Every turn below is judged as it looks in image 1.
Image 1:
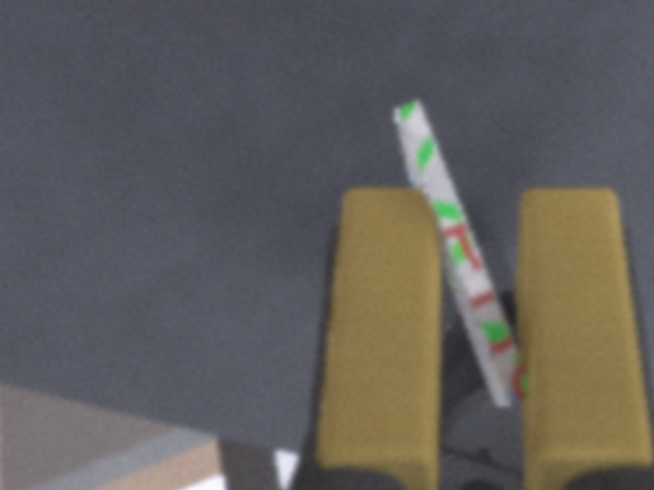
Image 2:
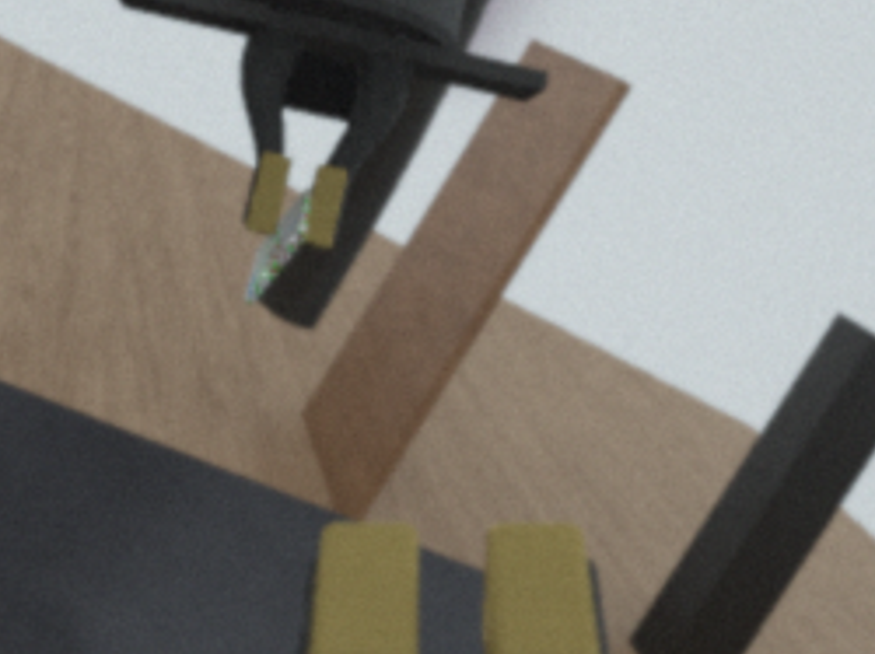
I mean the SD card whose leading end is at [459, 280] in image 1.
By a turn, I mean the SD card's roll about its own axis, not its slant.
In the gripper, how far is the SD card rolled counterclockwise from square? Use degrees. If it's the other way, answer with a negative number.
23
